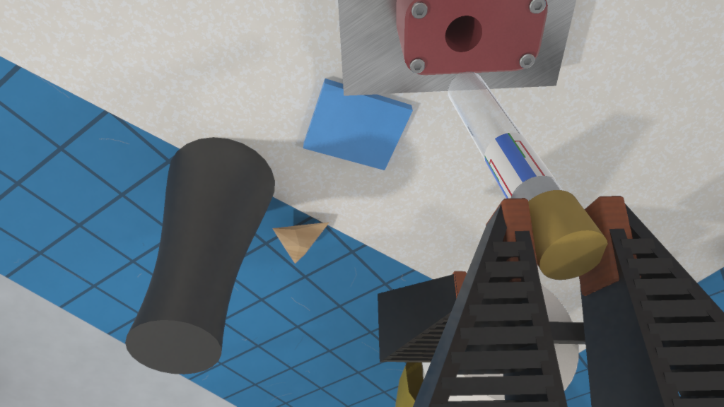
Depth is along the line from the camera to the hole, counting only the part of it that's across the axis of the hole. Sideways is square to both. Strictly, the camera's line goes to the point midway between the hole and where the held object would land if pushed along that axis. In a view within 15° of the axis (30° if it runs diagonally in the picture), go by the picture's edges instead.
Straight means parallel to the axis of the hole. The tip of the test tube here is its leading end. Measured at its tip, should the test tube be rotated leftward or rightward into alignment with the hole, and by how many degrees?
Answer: Rightward, 5°
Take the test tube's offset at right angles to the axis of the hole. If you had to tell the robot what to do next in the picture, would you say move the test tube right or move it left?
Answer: I'd say move it right.
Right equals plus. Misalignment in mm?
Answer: -8 mm
